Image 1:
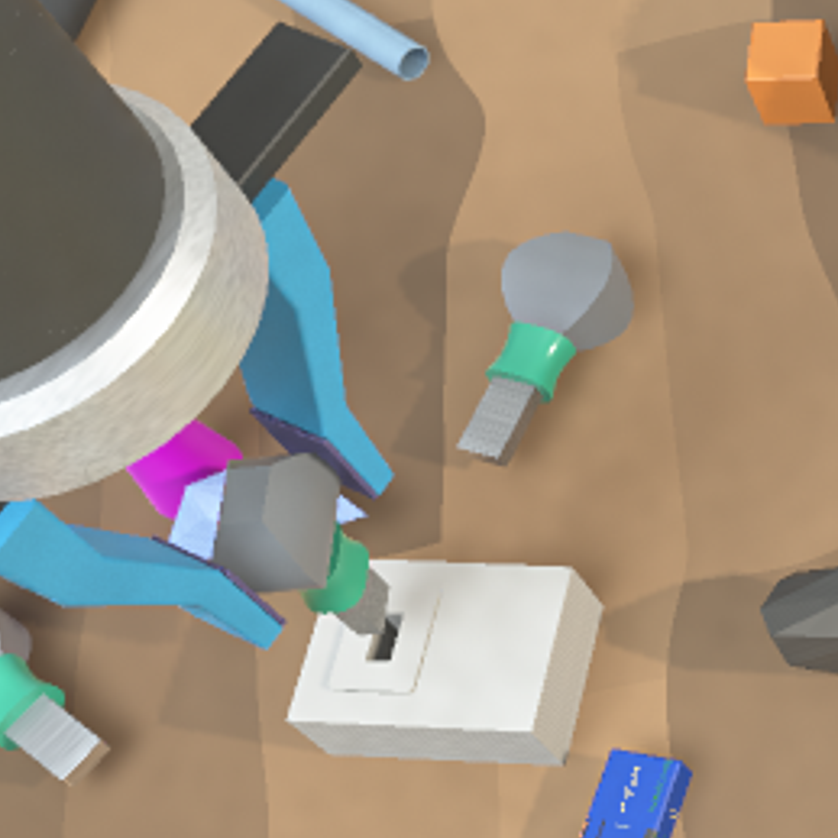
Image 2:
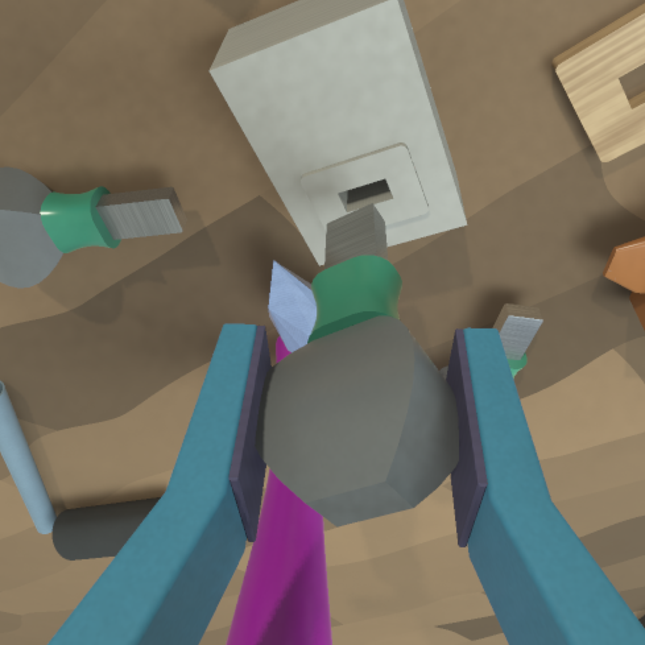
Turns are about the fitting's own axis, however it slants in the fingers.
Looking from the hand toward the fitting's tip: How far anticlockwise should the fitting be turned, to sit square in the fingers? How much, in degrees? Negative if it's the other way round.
-29.2
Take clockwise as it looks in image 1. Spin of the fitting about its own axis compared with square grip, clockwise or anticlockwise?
anticlockwise
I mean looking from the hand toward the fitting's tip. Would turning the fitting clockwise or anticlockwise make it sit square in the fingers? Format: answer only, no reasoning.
clockwise
